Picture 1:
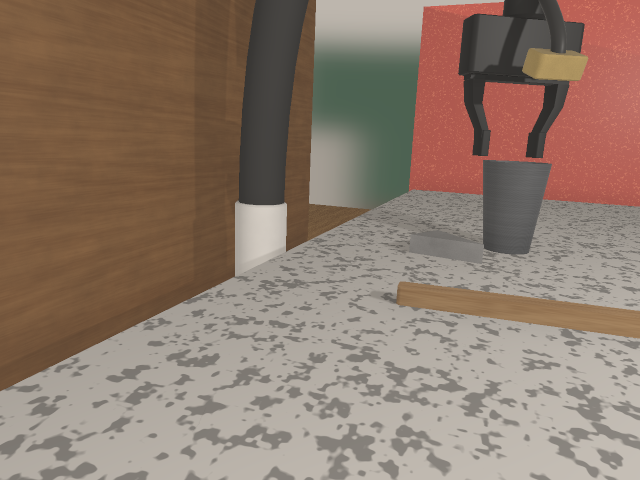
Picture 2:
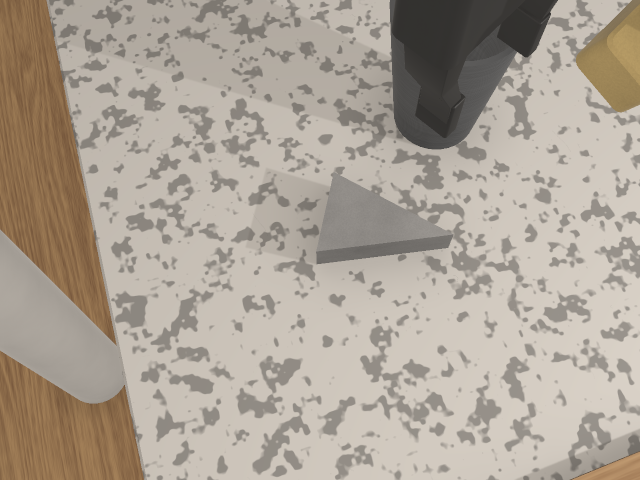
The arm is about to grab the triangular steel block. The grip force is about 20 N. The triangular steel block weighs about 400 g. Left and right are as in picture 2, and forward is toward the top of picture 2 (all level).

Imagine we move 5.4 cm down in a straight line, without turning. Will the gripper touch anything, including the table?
Yes.
